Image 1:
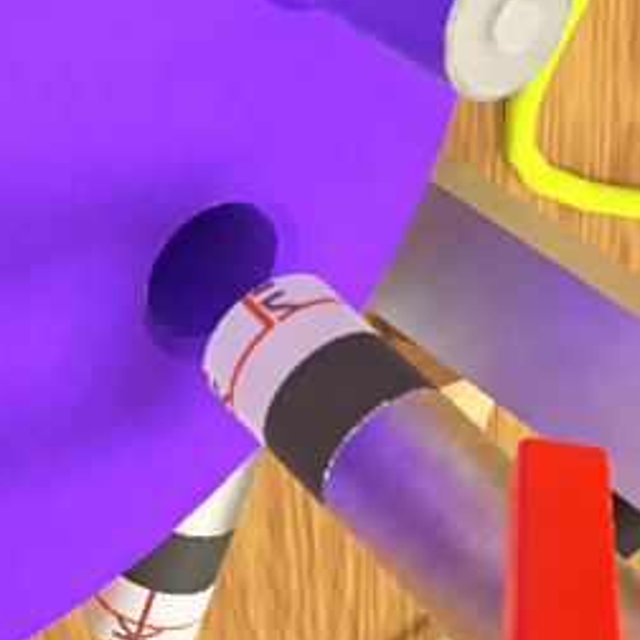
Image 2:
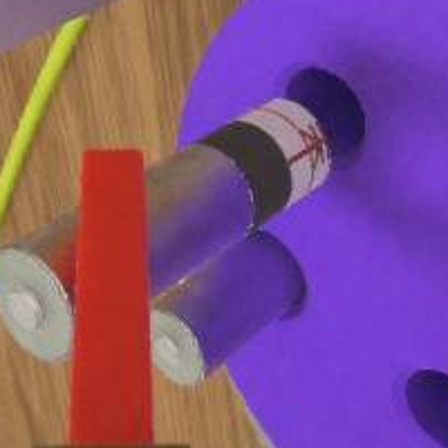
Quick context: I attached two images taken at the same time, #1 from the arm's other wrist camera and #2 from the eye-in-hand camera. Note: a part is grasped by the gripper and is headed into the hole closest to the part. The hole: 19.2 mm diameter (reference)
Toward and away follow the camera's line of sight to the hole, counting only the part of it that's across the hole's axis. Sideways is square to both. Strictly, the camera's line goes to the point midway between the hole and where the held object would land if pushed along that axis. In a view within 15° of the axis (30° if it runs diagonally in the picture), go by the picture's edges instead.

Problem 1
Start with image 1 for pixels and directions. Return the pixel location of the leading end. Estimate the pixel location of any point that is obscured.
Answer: [268, 336]
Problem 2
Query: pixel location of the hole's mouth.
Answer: [223, 278]
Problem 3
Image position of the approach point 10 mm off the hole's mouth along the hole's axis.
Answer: [272, 317]
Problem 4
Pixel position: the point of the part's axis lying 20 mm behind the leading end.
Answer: [370, 436]
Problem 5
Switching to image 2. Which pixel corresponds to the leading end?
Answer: [289, 144]
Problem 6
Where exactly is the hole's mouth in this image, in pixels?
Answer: [318, 116]
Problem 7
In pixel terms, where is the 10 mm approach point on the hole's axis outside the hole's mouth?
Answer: [287, 137]
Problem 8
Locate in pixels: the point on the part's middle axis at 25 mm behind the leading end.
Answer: [205, 197]
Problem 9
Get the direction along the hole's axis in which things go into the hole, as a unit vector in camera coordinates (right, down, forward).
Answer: [0.69, -0.35, 0.64]
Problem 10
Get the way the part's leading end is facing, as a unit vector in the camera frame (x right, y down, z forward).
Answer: [0.66, -0.29, 0.69]
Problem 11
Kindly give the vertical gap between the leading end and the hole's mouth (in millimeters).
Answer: 12
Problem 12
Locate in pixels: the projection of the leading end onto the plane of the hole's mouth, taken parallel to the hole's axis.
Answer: [328, 118]
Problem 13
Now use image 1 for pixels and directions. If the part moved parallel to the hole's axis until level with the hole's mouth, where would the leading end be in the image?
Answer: [207, 287]
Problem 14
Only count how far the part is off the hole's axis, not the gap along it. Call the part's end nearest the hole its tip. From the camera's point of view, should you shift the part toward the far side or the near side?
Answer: The far side
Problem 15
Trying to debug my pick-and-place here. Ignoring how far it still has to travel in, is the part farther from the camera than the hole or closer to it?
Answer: Closer
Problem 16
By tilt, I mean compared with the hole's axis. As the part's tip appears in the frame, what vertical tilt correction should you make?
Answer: Tip tilted down
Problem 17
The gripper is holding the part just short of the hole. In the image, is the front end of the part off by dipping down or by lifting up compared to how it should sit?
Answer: up
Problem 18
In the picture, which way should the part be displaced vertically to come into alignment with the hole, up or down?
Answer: Up
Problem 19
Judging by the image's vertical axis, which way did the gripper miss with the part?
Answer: Down
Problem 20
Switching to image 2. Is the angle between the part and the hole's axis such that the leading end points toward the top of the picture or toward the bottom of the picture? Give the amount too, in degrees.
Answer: 1 deg down
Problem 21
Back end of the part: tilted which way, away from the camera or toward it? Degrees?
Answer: Toward the camera, 5°
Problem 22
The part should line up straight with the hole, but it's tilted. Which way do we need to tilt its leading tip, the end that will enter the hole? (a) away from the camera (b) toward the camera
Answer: b
